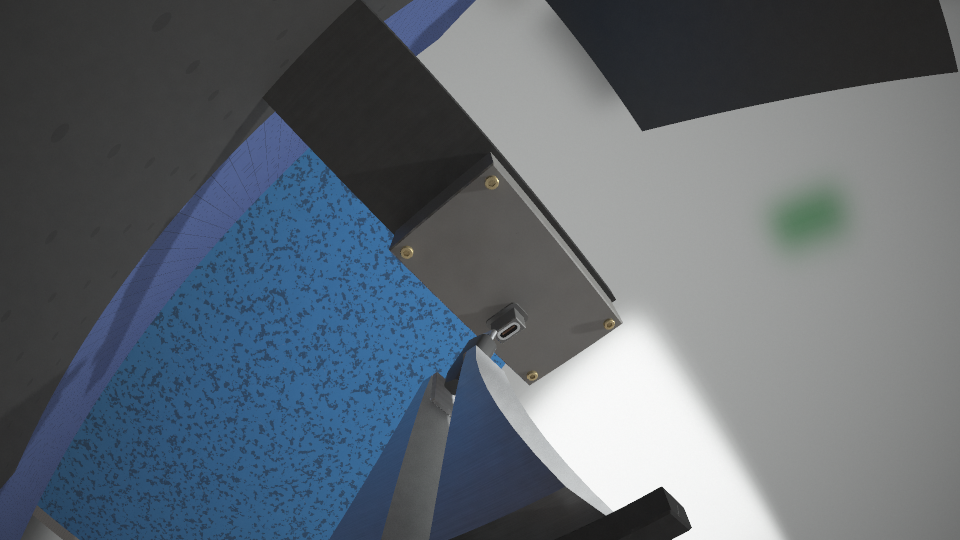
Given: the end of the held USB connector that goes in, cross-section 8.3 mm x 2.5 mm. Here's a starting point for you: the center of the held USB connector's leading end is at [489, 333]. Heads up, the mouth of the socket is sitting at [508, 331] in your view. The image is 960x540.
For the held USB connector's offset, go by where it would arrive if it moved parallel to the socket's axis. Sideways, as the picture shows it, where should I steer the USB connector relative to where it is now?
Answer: Further right
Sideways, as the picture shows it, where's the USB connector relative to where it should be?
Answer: Too far left
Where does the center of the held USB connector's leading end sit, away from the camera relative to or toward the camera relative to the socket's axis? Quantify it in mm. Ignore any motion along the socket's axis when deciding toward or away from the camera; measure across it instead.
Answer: Toward, 8.0 mm
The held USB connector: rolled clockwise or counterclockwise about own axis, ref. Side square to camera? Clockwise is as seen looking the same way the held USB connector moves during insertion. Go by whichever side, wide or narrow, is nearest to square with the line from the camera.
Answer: Clockwise
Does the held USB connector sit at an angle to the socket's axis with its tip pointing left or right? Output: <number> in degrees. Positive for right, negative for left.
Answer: 24
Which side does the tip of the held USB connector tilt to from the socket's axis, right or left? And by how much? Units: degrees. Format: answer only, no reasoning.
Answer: Right, 24°
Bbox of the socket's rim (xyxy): [500, 324, 517, 337]
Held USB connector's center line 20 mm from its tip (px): [469, 365]
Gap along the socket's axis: 11.8 mm
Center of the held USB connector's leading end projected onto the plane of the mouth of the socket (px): [487, 318]
